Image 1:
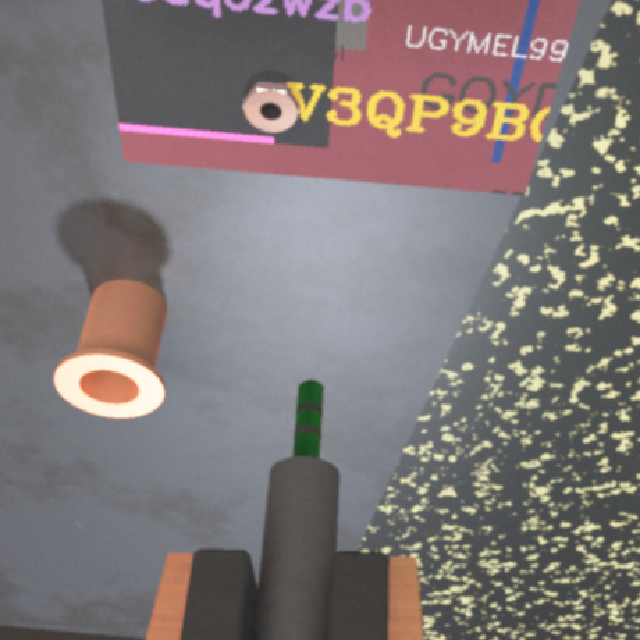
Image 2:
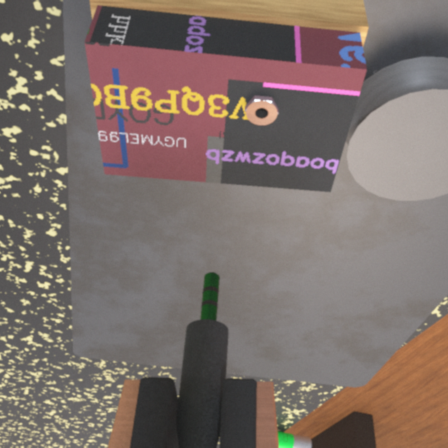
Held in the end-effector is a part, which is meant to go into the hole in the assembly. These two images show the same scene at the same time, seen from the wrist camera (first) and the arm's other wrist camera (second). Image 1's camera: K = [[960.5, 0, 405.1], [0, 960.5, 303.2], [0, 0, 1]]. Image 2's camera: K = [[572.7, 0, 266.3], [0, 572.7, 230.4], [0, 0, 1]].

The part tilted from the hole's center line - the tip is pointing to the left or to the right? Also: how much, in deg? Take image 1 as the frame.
Left, 0.4°

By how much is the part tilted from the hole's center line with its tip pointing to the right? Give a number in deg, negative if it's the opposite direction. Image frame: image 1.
-0.4

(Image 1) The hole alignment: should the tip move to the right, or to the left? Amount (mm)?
Left, 11 mm
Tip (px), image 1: (311, 384)
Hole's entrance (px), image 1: (270, 111)
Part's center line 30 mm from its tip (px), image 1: (296, 596)
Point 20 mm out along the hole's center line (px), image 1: (259, 189)
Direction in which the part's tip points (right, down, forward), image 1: [-0.01, -0.76, 0.65]
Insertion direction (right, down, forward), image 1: [0.00, -0.76, 0.65]
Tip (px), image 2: (212, 275)
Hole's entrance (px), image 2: (261, 113)
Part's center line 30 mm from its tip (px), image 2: (201, 403)
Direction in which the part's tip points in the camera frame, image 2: [0.01, -0.78, 0.63]
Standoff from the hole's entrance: 58 mm
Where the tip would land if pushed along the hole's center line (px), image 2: (224, 110)
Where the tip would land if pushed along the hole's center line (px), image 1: (332, 116)

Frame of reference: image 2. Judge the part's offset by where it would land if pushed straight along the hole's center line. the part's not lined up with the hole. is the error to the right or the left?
to the left

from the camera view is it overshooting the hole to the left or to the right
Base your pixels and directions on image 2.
to the left
